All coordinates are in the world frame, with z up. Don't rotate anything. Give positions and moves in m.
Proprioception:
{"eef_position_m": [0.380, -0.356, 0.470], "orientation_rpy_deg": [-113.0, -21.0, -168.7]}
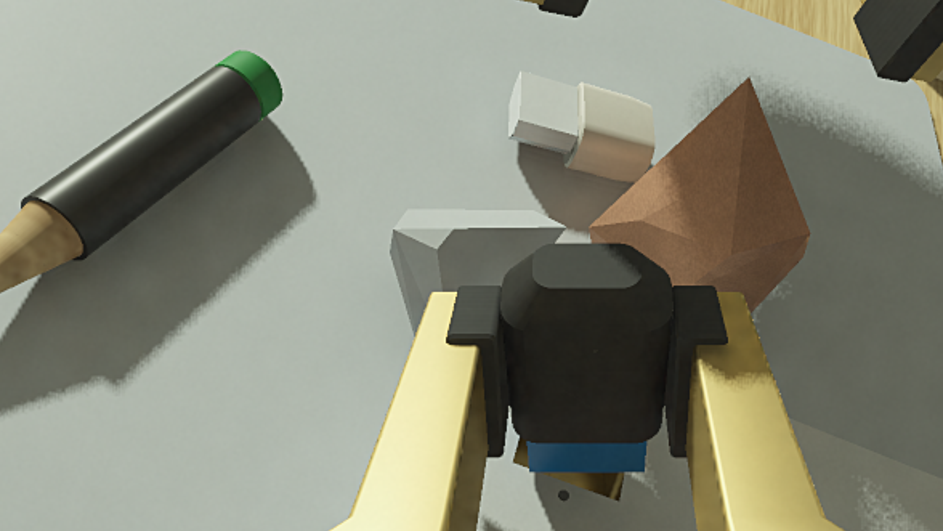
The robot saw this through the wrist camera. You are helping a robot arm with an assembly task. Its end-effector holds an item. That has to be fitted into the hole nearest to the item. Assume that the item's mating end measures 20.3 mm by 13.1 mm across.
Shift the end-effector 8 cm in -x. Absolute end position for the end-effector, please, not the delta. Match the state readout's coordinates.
[0.300, -0.356, 0.470]

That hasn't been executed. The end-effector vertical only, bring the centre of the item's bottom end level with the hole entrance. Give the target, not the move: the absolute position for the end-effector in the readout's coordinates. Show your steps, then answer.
Now at [0.380, -0.356, 0.470]
Move by [0.000, 0.000, -0.004]
x: 0.380 + 0.000 = 0.380
y: -0.356 + 0.000 = -0.356
z: 0.470 - 0.004 = 0.466
=> [0.380, -0.356, 0.466]

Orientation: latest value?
[-113.0, -21.0, -168.7]
